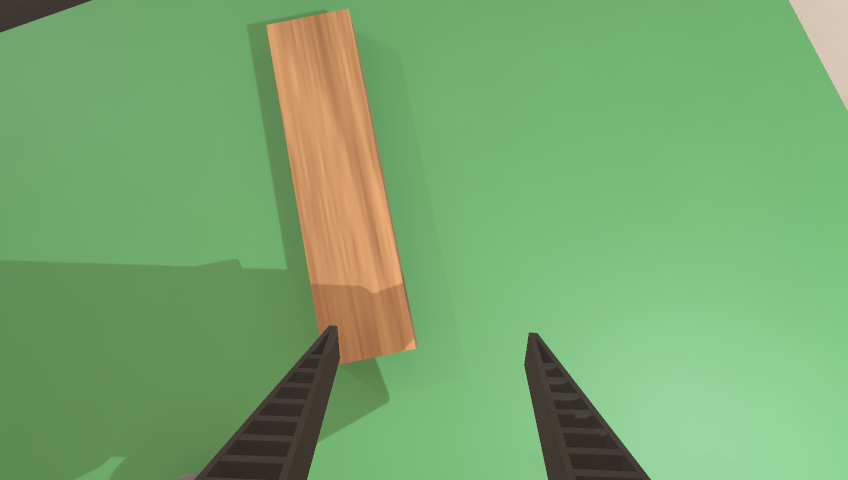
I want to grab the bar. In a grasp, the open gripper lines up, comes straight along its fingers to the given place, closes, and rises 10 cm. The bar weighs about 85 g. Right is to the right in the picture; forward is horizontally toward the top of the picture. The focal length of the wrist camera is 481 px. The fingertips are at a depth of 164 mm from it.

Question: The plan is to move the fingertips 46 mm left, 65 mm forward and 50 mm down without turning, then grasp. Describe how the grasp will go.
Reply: It's held firmly, and lifts cleanly.

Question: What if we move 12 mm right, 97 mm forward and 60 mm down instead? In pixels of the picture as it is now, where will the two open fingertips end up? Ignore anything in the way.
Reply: (391, 133) and (521, 136)

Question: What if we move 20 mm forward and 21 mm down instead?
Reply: (350, 287) and (514, 292)

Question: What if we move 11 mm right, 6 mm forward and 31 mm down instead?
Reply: (379, 322) and (537, 328)
